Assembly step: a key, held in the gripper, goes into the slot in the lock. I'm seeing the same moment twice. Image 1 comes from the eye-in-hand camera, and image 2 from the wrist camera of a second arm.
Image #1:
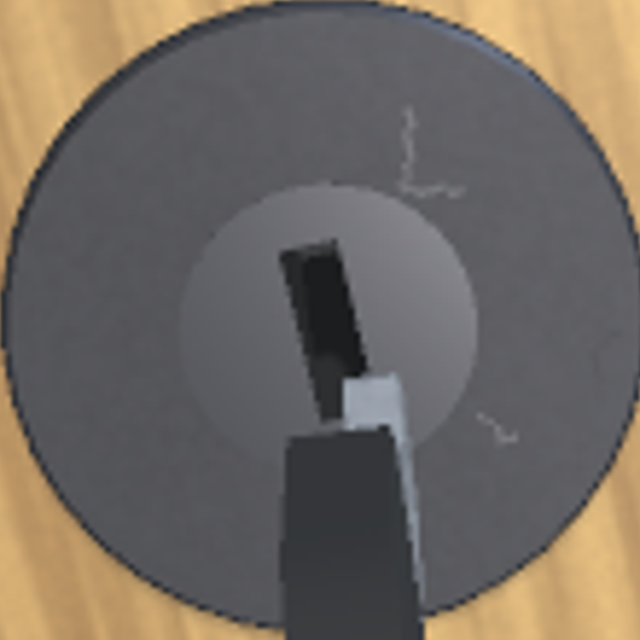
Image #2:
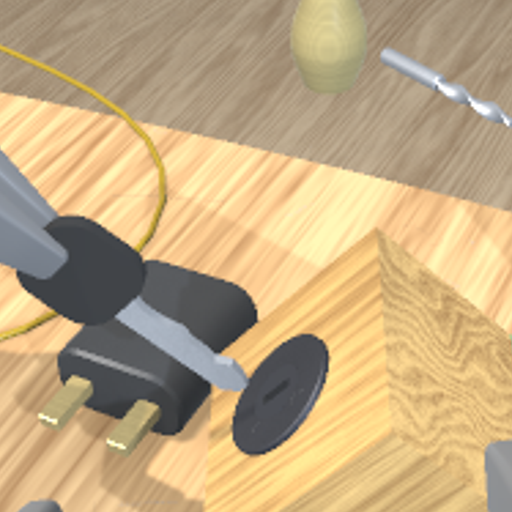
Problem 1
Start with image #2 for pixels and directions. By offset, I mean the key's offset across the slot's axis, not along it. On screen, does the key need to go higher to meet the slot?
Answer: Yes

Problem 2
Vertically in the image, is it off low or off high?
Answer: Low

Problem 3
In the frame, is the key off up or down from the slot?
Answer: down

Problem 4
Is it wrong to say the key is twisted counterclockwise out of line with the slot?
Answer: Yes

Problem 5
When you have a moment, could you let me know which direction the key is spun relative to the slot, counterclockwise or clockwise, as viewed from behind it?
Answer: Clockwise

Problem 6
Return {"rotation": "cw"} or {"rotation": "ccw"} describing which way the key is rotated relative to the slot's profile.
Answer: {"rotation": "cw"}

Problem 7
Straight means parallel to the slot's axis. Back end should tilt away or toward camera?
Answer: toward
